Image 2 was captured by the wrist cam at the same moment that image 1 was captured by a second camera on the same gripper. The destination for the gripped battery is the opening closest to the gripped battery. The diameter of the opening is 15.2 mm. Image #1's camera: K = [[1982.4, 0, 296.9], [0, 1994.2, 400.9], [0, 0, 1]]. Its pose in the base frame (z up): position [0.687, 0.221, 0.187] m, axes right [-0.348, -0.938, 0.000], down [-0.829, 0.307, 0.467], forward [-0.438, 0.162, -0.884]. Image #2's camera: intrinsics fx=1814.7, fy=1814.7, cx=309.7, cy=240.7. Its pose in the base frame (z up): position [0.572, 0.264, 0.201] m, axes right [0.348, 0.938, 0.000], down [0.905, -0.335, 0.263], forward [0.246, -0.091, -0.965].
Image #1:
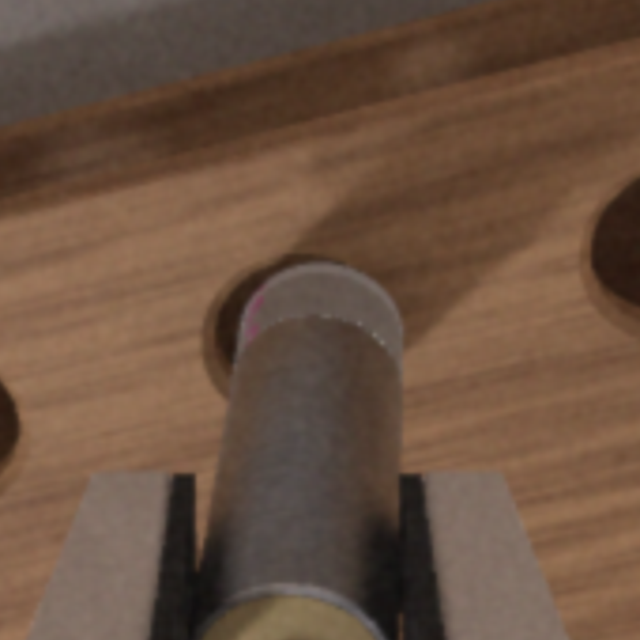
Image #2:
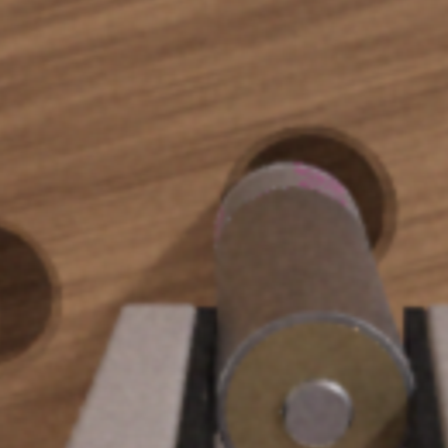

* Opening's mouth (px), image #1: (298, 343)
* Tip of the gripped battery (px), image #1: (321, 335)
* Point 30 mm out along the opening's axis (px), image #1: (299, 519)
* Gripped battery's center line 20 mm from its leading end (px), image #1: (311, 449)
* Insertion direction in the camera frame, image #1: [0.00, -0.47, 0.88]
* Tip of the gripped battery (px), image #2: (287, 234)
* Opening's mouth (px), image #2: (308, 212)
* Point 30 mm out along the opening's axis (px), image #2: (308, 303)
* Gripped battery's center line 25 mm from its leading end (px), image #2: (300, 308)
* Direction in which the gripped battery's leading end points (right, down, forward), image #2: [-0.05, -0.25, 0.97]
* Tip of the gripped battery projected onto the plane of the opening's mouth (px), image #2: (288, 229)
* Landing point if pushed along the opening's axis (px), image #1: (321, 326)
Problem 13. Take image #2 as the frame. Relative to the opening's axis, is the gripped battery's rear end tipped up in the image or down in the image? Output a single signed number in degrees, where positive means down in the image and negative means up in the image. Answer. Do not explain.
-1
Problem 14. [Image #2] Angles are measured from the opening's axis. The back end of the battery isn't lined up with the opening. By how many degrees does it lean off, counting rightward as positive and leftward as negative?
+3°
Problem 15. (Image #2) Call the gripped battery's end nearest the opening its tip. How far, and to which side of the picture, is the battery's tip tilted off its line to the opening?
3° to the left
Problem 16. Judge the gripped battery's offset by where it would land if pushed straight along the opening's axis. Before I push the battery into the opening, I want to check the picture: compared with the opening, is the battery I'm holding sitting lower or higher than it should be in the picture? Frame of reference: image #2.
lower
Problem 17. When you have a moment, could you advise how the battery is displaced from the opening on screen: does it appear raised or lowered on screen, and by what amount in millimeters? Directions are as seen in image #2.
Lowered, 1.7 mm
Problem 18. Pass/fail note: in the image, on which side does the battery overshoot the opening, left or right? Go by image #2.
Left
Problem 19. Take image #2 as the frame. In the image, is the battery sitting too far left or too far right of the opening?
Left
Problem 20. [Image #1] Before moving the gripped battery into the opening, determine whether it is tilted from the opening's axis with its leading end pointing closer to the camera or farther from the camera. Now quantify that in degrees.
1 deg closer
